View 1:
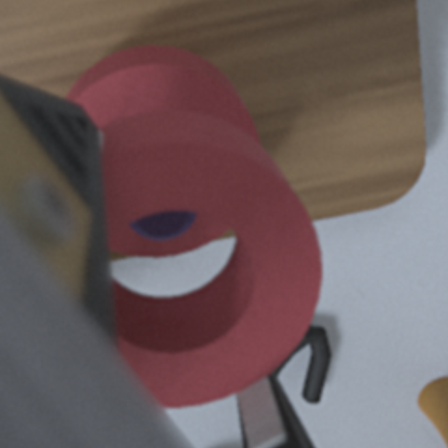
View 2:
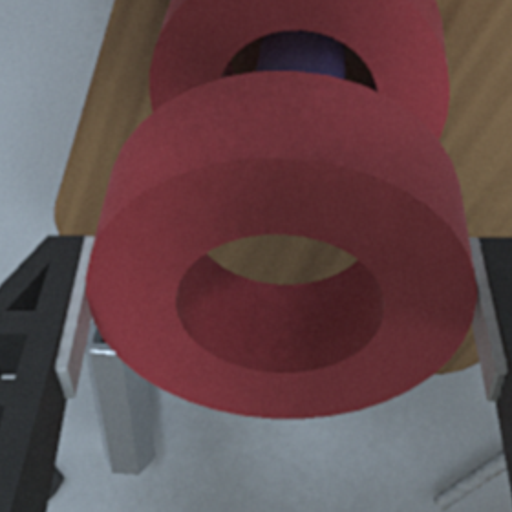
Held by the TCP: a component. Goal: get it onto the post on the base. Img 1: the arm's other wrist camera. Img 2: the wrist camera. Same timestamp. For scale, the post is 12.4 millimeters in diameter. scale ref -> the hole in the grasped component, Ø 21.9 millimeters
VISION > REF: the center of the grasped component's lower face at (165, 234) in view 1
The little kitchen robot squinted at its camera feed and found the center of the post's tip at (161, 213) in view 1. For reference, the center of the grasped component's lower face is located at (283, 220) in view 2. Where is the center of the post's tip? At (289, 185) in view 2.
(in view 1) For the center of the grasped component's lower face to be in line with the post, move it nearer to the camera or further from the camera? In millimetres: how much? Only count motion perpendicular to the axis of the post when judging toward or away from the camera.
0.1 mm nearer

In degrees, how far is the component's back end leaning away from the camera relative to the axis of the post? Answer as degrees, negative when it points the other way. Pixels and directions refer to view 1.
-3

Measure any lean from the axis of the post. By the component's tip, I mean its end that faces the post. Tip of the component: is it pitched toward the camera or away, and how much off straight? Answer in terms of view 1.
Away, 3°

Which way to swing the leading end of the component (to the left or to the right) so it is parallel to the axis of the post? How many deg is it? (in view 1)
1° right

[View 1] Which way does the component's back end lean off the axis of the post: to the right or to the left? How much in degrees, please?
1° right

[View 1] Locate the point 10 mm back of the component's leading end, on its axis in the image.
(171, 268)

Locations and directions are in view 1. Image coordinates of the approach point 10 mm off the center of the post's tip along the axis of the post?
(165, 247)

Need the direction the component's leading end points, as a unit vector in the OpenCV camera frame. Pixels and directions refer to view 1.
[-0.06, -0.27, 0.96]

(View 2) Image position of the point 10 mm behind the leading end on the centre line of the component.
(280, 283)

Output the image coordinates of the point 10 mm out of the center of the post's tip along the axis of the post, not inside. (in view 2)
(283, 240)

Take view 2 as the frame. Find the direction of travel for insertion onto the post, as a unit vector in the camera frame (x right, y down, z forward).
[0.08, -0.70, 0.71]

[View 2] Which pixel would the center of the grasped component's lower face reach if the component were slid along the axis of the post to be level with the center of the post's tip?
(287, 186)

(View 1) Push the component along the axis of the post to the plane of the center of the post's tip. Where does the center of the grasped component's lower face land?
(163, 214)

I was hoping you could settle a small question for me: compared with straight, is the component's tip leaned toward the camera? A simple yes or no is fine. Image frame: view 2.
Yes
